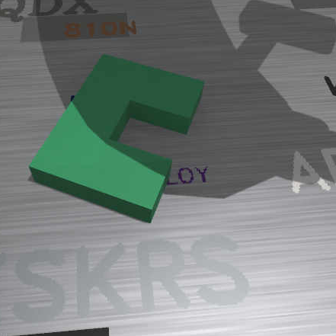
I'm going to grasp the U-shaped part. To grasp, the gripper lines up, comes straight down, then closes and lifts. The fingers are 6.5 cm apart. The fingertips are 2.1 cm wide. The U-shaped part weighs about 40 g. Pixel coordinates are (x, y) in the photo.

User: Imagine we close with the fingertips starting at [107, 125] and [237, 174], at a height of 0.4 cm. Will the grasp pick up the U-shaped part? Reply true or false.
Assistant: false
